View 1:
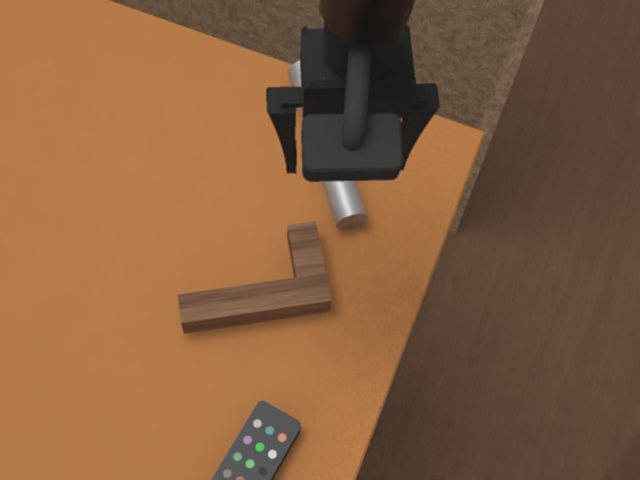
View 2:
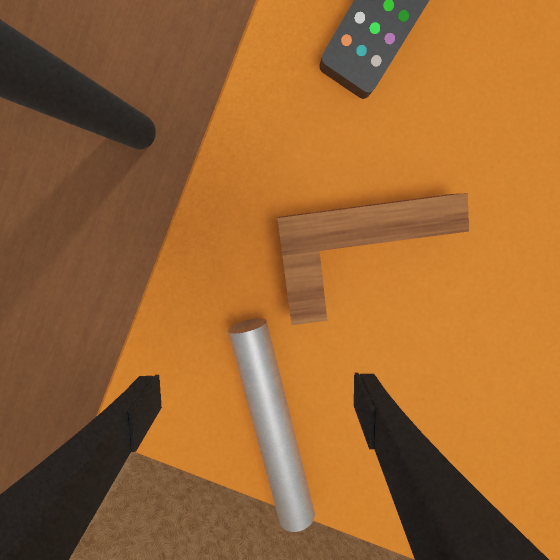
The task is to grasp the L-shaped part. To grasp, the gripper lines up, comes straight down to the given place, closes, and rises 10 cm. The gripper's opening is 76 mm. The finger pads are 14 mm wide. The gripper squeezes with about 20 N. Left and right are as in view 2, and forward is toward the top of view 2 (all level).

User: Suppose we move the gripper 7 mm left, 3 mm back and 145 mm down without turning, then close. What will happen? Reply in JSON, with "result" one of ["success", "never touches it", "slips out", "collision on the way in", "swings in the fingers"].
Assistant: {"result": "collision on the way in"}

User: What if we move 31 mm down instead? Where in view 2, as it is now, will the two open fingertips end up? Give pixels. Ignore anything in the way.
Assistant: [180, 360] and [341, 358]

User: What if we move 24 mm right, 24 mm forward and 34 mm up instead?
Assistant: [201, 371] and [458, 369]

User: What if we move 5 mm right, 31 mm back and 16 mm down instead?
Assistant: [186, 438] and [355, 437]

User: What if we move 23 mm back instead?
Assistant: [164, 444] and [351, 442]

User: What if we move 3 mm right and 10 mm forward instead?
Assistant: [167, 367] and [363, 365]

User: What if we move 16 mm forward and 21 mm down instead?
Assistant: [172, 334] and [345, 332]

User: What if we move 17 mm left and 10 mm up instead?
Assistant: [106, 403] and [311, 401]

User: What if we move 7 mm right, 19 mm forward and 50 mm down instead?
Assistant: [201, 310] and [349, 309]
